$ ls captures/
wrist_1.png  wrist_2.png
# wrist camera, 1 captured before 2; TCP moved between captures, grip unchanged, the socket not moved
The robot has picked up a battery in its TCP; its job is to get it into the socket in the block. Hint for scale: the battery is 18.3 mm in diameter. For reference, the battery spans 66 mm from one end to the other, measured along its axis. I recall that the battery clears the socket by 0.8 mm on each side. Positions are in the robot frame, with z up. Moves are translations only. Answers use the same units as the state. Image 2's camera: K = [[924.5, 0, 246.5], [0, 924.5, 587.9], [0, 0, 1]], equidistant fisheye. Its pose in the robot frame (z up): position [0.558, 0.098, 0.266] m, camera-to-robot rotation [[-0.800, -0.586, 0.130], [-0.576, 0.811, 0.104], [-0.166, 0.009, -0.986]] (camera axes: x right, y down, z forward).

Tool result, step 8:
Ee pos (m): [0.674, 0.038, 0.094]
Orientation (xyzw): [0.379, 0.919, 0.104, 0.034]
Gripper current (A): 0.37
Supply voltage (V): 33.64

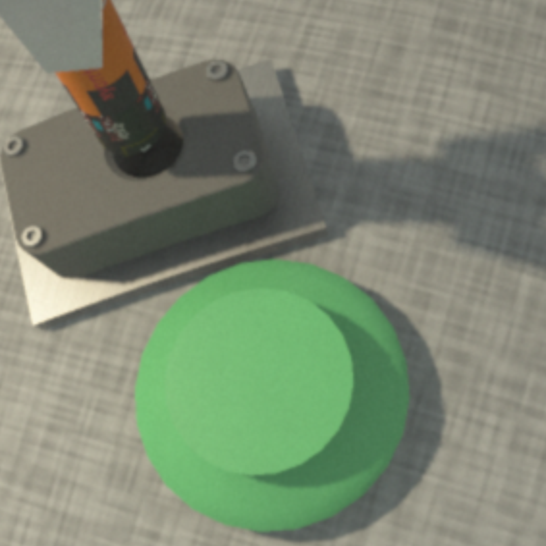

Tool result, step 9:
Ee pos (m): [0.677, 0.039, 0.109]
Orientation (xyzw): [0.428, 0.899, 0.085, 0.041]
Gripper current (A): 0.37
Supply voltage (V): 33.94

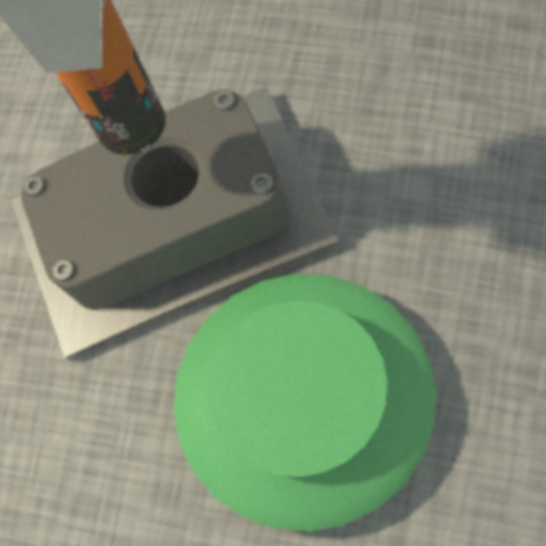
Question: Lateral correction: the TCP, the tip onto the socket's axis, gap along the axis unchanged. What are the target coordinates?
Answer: [0.676, 0.039, 0.109]

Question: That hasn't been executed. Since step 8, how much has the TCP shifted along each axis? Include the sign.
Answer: [0.003, 0.001, 0.015]

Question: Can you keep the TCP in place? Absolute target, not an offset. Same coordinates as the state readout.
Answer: [0.677, 0.039, 0.109]
